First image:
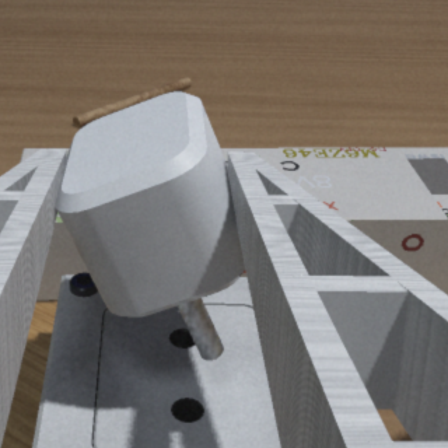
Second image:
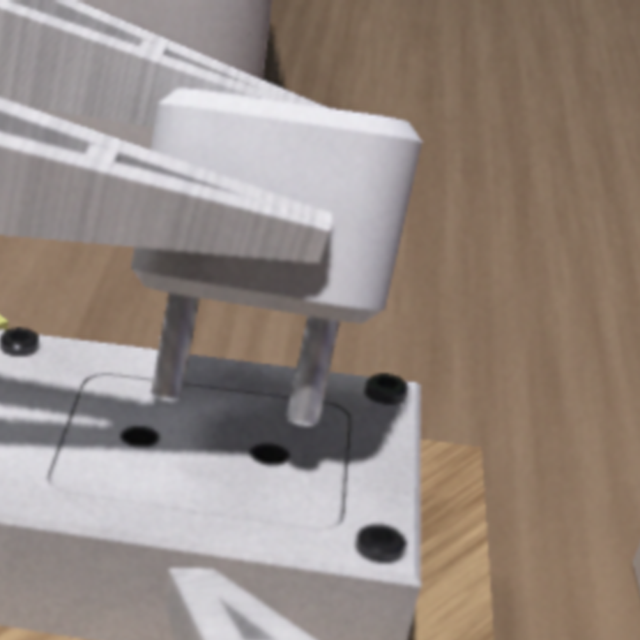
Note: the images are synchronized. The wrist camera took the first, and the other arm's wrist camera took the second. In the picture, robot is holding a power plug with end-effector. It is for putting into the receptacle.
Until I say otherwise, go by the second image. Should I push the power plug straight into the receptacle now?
Not yet. Tilt the power plug's upper end 3.7° left and 22.9° toward the camera, pivoting on its leading end. Shift the power plug 3.4 mm left and 4.6 mm away from the camera. Then guide it straight in.
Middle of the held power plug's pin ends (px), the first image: (210, 320)
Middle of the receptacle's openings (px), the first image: (185, 372)
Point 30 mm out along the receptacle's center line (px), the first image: (191, 238)
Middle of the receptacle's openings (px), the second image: (204, 445)
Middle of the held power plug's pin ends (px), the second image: (233, 410)
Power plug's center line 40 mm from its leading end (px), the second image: (291, 110)
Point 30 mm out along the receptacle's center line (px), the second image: (226, 256)
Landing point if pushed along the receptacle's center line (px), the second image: (225, 466)
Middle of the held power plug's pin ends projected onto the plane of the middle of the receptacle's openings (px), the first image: (207, 358)
